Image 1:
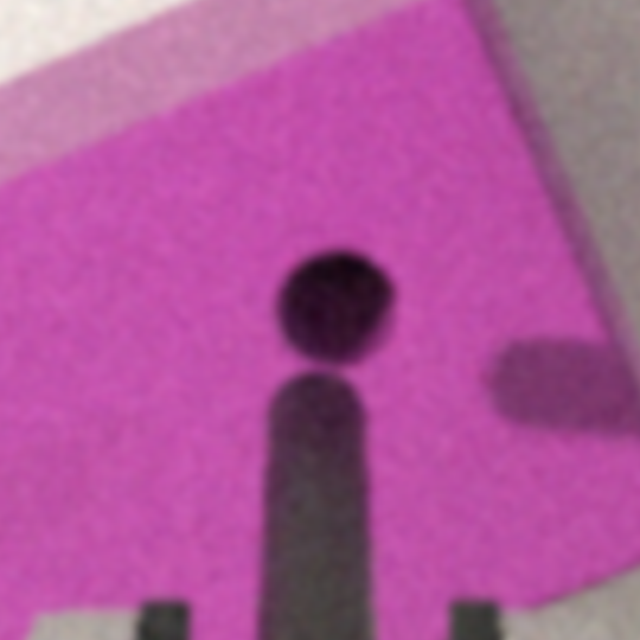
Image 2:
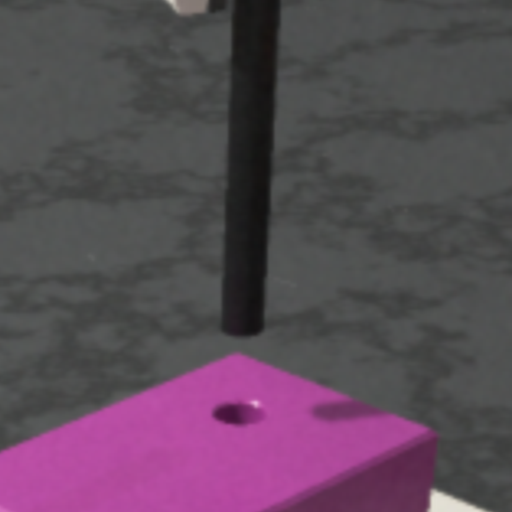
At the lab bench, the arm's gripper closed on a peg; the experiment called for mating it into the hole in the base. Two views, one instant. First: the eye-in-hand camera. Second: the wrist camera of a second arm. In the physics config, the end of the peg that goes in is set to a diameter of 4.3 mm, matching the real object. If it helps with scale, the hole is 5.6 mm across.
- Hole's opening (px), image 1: (339, 310)
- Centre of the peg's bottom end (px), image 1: (316, 418)
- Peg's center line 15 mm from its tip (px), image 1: (316, 530)
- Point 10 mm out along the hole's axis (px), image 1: (341, 371)
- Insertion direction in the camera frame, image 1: [0.00, -0.32, 0.95]
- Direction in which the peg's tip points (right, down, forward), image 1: [0.00, -0.32, 0.95]
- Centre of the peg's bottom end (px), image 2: (242, 328)
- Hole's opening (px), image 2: (240, 412)
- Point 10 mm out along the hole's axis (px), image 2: (244, 321)
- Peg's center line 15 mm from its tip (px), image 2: (248, 180)
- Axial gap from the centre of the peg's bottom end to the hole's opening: 10.2 mm
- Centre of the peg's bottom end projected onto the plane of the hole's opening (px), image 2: (238, 421)
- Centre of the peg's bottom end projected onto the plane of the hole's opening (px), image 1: (317, 353)

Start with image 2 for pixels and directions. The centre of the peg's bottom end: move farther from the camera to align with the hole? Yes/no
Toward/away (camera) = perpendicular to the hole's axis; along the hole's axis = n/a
Yes

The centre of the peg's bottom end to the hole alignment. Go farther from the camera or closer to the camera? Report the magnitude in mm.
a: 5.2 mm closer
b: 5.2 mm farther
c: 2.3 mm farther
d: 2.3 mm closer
c
